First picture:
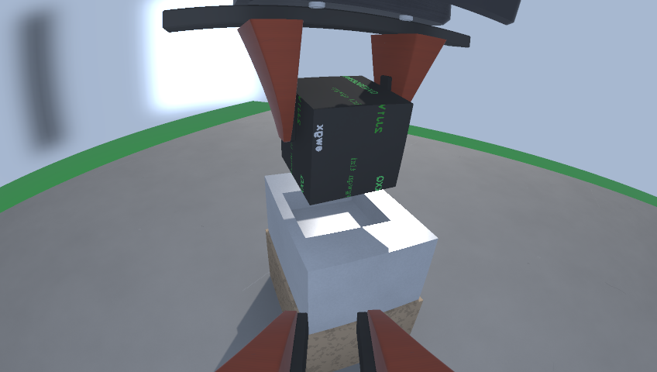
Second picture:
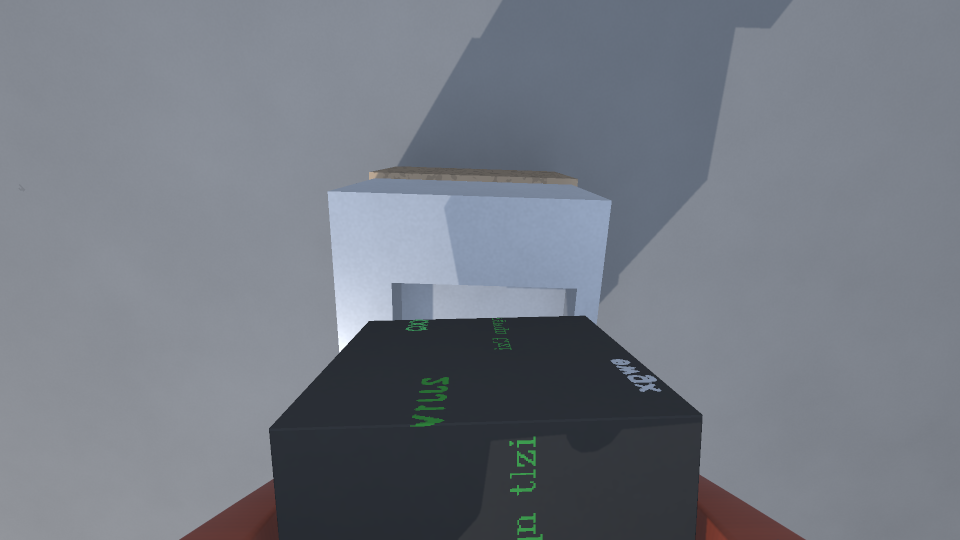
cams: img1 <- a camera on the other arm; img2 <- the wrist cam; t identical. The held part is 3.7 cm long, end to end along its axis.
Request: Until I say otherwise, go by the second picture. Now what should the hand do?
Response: Tilt the held part's tail end 9 deg away from the camera, pivoting on its leading end. Turn it 3 deg clockwise, as seen from its tail end. Then push it straight in.
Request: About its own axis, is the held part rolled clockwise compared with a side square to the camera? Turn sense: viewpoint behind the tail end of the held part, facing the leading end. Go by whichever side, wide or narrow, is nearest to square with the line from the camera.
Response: Yes
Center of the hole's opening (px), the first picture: [333, 206]
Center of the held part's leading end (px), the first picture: [335, 170]
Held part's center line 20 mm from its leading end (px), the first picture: [339, 128]
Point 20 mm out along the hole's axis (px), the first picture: [335, 166]
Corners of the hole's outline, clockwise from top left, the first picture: [282, 193], [353, 183], [391, 220], [305, 238]
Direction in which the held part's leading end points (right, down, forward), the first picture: [-0.07, 0.81, 0.58]
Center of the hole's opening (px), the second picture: [481, 368]
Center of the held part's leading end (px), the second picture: [479, 419]
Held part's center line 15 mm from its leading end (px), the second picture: [483, 470]
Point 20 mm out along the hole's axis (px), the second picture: [481, 426]
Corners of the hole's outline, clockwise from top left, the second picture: [391, 282], [577, 288], [560, 443], [396, 439]
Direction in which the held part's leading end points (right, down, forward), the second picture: [-0.03, -0.13, 0.99]
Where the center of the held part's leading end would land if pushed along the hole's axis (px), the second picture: [480, 369]
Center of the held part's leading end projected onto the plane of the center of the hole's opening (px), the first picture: [333, 206]
